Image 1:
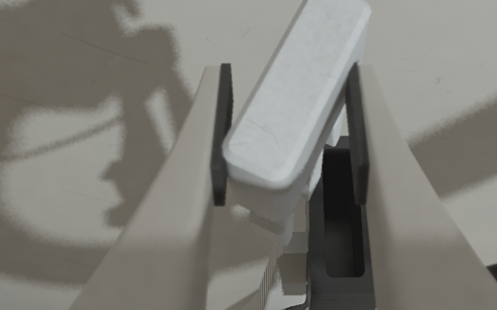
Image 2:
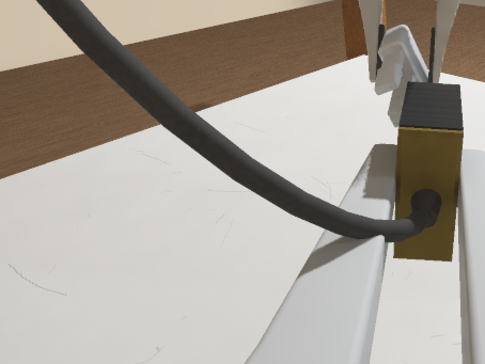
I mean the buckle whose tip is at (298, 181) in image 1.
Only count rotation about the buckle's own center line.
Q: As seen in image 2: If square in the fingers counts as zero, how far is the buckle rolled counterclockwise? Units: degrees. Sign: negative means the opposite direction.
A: 26
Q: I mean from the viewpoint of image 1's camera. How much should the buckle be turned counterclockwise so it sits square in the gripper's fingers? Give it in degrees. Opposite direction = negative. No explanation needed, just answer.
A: 26
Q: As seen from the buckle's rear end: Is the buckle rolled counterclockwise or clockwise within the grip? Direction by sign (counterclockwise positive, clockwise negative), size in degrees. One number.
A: -26
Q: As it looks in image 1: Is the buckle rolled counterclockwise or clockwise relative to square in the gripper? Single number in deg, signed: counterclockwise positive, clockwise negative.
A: -26
